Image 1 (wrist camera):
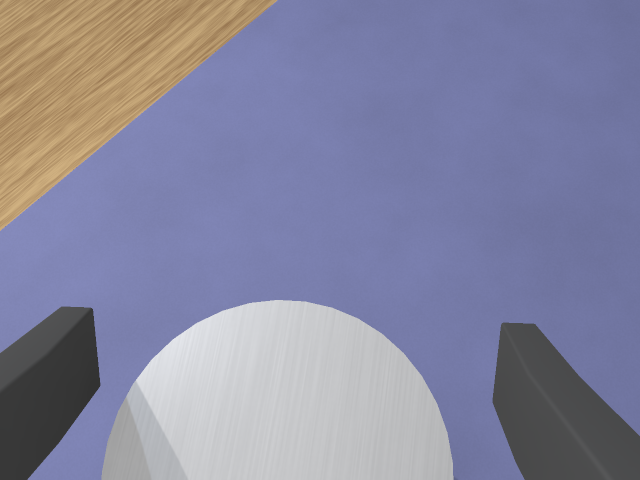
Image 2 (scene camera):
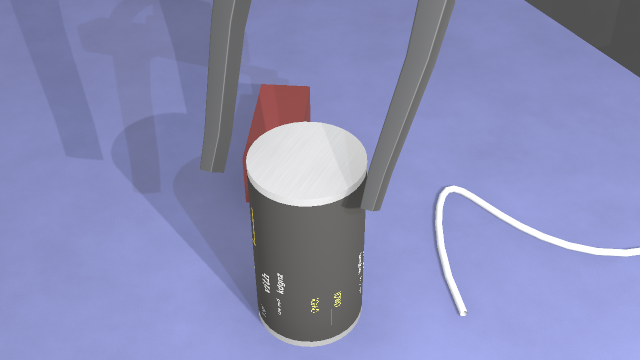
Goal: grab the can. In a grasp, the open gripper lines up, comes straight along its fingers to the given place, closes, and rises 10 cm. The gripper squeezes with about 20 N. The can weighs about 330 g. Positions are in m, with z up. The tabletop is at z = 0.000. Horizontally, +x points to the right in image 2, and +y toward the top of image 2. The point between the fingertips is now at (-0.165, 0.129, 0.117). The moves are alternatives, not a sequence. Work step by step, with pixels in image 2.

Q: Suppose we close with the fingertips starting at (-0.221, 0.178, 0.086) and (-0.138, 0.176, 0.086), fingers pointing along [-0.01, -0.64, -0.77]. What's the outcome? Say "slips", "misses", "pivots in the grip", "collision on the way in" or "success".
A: Open fingertips: (198, 175) and (337, 175)
Their height above the table: 0.086 m
Way in: a finger hits the can at (338, 155).
Answer: collision on the way in

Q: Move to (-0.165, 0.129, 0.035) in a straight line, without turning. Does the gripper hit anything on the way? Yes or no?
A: Path of the gripper's tip: (289, 189) to (293, 292)
Height above the table: 0.117 m to 0.035 m
Nothing is in the way.
Answer: No
